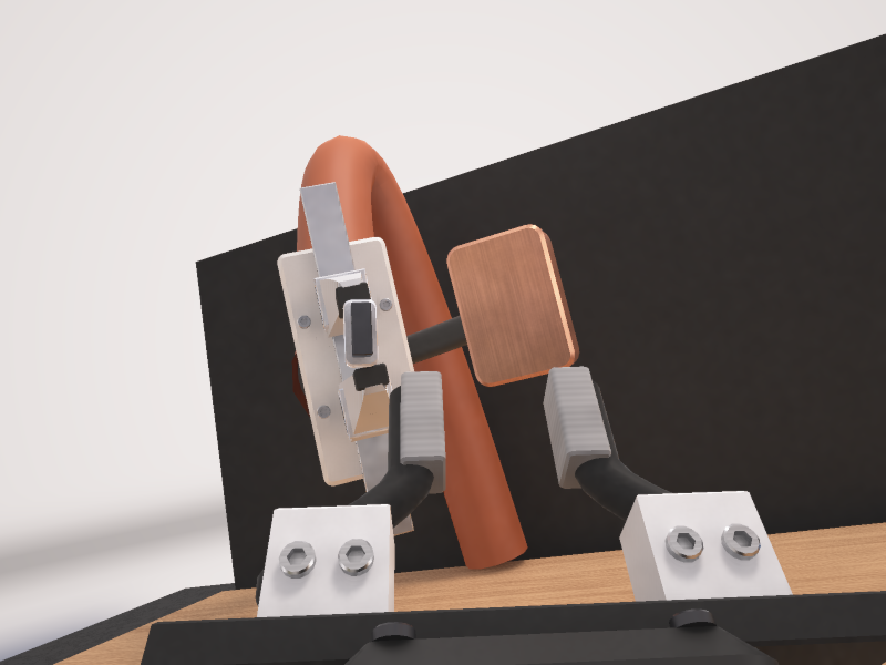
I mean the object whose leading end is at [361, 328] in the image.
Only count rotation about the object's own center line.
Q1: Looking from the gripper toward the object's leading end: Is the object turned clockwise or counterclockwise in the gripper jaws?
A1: counterclockwise
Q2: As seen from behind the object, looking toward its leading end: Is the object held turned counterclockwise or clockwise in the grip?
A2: counterclockwise
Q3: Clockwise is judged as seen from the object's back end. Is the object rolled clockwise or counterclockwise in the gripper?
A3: counterclockwise
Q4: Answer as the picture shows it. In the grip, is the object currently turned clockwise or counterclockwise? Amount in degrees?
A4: clockwise, 10 degrees
